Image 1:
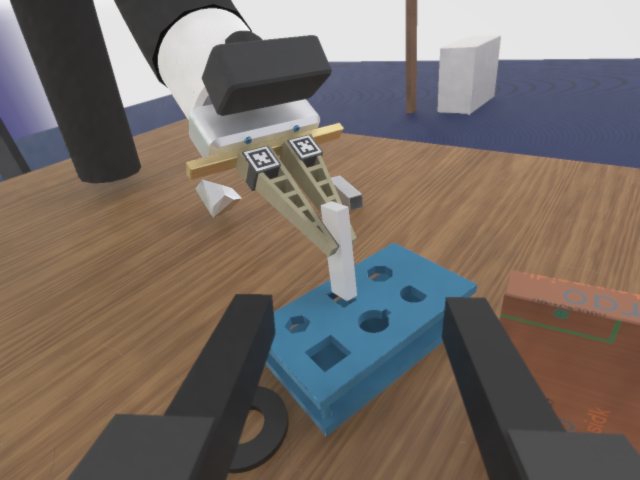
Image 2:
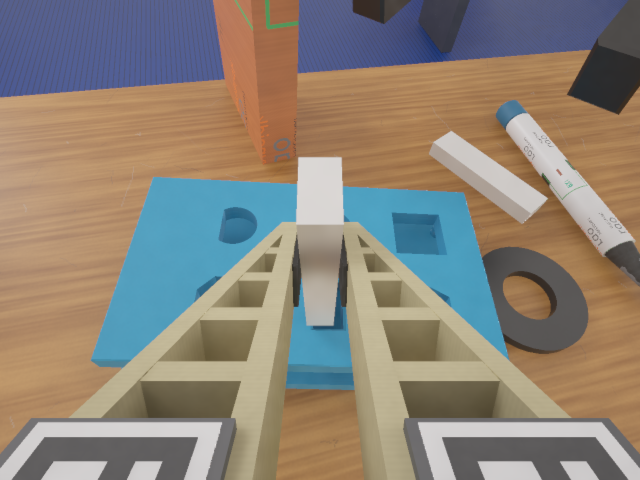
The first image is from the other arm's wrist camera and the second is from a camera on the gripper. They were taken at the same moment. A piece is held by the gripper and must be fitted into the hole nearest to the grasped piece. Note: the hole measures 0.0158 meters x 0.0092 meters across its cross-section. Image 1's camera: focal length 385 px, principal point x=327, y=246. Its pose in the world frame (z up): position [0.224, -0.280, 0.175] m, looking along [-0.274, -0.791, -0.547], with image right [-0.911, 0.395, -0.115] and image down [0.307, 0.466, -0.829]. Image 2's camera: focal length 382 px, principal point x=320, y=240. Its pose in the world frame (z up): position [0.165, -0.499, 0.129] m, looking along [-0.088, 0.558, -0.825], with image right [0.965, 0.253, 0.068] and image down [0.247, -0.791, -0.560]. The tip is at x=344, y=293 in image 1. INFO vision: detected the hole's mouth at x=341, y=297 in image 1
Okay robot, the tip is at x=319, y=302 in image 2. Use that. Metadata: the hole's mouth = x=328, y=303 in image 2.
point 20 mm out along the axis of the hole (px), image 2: x=334, y=272
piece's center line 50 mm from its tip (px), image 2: x=319, y=211
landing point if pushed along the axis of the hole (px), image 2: x=319, y=303
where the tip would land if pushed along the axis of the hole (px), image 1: x=344, y=295
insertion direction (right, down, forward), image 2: [-0.07, 0.56, 0.83]
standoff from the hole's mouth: 1.2 mm
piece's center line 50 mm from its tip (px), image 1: x=335, y=218
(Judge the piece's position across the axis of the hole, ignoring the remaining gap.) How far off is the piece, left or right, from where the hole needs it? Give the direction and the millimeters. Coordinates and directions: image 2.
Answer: 2.6 mm left
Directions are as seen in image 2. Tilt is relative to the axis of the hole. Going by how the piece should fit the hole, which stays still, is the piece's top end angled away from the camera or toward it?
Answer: The top end is angled 6 degrees toward the camera.
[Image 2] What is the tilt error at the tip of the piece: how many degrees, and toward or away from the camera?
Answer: 6° away from the camera
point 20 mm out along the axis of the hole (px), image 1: x=337, y=271
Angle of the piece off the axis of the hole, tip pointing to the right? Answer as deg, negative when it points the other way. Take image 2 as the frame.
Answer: 3
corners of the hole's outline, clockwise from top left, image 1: x=327, y=294, x=338, y=287, x=355, y=299, x=343, y=307
